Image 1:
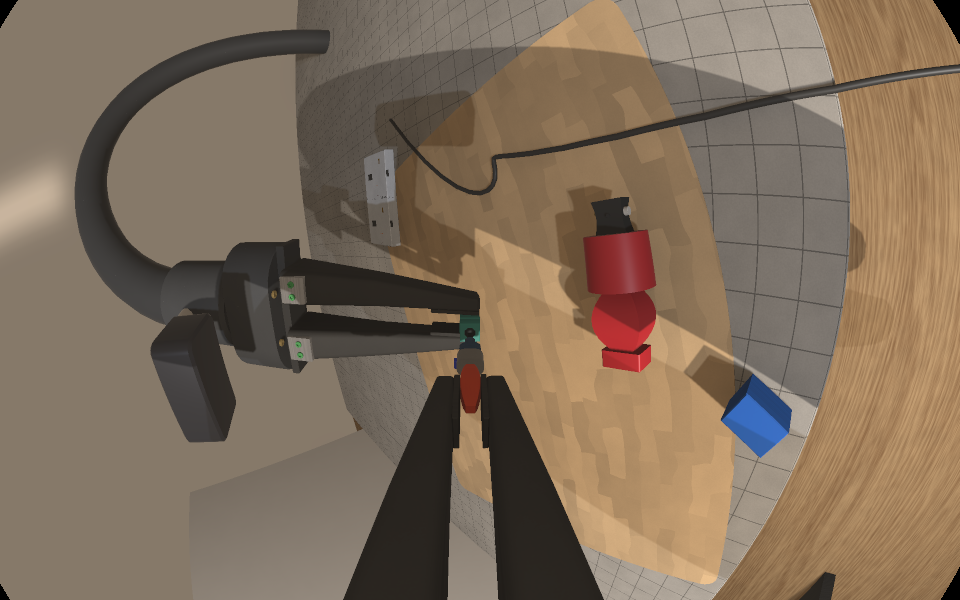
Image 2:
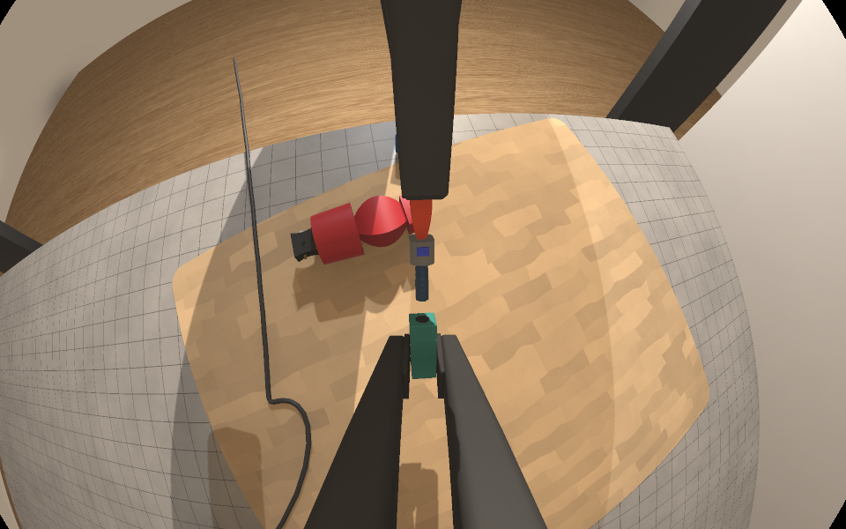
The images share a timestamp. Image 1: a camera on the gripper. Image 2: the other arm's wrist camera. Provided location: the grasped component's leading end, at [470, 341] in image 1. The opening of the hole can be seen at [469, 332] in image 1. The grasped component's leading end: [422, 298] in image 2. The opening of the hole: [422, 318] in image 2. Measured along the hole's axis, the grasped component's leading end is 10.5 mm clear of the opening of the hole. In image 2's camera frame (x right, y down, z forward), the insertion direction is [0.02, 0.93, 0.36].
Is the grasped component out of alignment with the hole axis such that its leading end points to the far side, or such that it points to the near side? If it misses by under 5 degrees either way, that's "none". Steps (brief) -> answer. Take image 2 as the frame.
Leading end at [422, 298]
30 mm back along its center line: [421, 232]
If it were straight, that would be at [421, 232]
The difference has a component of 0.0 px to the near side
At about 0.6 px/mm, that's 0.0 / 0.6 = 0.0 mm
Its rear end leans asin(0.0 / 30) = 0° that way
Final answer: none
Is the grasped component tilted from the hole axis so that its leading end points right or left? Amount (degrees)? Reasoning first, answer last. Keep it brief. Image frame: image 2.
Leading end at [422, 298]
30 mm back along its center line: [421, 232]
If it were straight, that would be at [421, 232]
The difference has a component of 0.0 px right
At about 2.44 px/mm, that's 0.0 / 2.44 = 0.0 mm
Its rear end leans asin(0.0 / 30) = 0° that way
Final answer: 0 degrees
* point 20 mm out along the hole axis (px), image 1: [470, 349]
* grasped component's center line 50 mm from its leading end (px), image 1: [470, 393]
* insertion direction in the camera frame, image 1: [-0.02, -0.37, 0.93]
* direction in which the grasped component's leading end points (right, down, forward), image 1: [-0.02, -0.37, 0.93]
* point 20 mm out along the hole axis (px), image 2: [421, 279]
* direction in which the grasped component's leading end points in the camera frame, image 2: [0.02, 0.93, 0.36]
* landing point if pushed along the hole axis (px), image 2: [422, 318]
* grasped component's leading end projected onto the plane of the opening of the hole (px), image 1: [469, 332]
